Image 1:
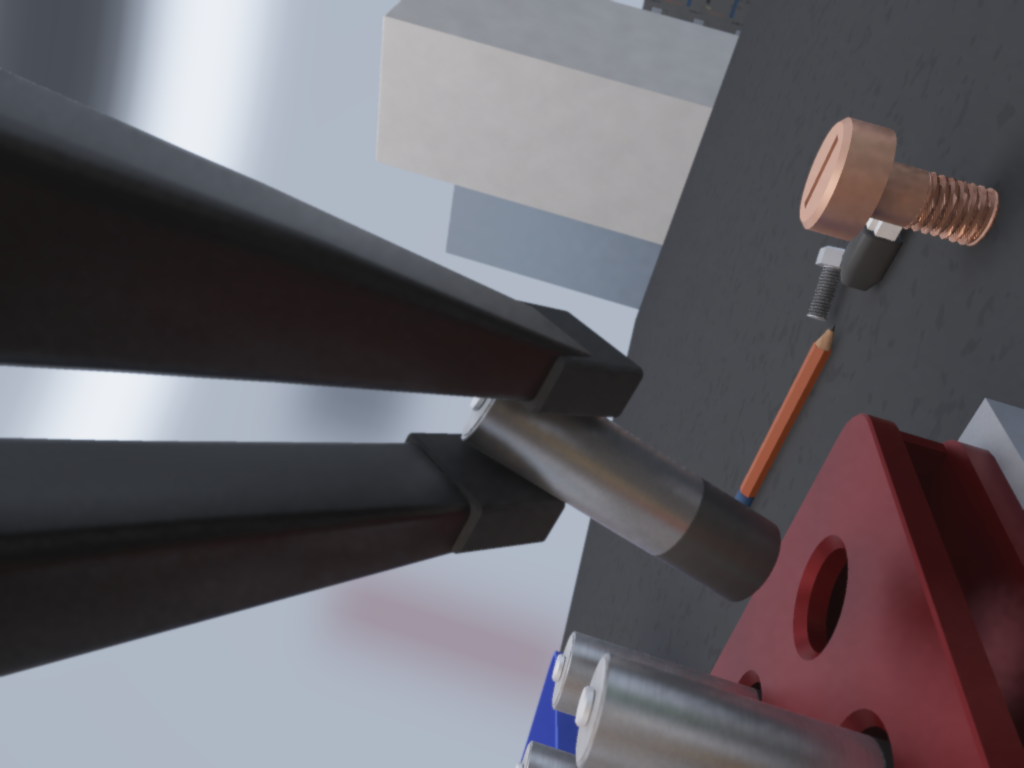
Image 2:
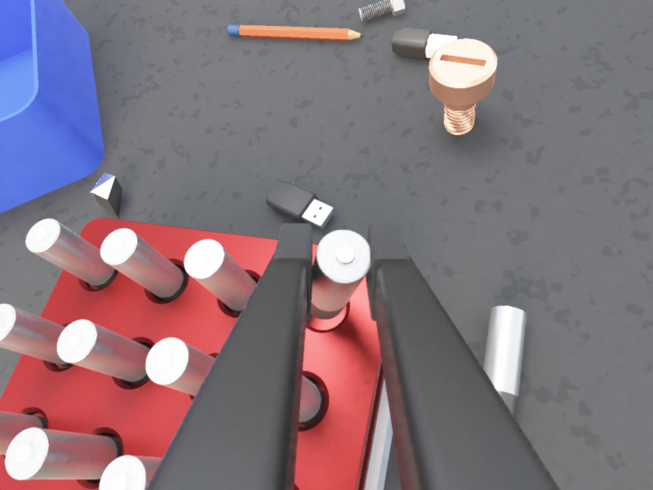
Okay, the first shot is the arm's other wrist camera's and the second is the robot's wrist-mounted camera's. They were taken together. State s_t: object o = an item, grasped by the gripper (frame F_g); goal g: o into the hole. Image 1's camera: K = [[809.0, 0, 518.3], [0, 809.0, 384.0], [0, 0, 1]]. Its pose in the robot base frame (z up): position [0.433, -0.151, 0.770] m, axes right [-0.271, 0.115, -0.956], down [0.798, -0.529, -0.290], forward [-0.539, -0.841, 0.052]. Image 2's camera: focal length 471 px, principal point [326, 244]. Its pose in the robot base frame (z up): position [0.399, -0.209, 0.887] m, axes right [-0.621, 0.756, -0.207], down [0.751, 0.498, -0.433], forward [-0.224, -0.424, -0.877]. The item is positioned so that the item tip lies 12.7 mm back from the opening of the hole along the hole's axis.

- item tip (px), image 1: [751, 562]
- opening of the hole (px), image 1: [819, 596]
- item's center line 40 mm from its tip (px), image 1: [541, 432]
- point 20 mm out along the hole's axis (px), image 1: [699, 559]
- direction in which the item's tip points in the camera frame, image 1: [0.84, 0.52, 0.16]
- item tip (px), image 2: [324, 299]
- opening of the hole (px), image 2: [323, 306]
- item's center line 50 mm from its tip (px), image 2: [344, 255]
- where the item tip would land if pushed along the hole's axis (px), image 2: [331, 311]
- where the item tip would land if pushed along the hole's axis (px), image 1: [829, 586]
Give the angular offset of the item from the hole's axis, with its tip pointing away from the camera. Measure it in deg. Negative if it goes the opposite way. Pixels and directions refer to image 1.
14
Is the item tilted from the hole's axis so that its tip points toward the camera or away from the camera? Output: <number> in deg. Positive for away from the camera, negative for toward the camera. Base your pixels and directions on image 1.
14
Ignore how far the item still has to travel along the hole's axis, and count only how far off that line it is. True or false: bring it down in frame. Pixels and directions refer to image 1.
True
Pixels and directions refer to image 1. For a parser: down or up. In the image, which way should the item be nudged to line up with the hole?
down
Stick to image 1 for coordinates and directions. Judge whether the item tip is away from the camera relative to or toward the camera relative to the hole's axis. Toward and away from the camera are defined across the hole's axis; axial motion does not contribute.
toward
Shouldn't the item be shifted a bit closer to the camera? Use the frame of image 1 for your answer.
No
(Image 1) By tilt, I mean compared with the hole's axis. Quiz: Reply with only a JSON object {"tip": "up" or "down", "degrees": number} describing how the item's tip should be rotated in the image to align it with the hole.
{"tip": "up", "degrees": 13}
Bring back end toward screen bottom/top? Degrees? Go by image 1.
Toward screen bottom, 13°
